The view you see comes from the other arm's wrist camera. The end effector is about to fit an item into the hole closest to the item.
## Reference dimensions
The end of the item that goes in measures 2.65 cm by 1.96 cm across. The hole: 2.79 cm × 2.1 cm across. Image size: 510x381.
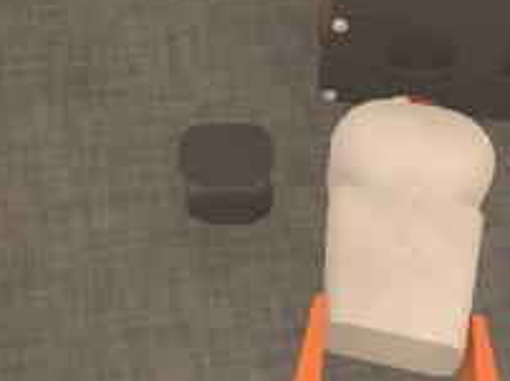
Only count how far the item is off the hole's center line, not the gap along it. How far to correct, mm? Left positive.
-2.2 mm

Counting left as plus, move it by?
-2.2 mm

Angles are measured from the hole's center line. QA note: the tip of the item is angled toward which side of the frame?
Right

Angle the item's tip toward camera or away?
toward

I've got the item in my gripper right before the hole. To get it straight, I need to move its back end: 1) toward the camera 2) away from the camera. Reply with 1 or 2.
2

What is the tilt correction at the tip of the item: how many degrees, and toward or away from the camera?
7° toward the camera
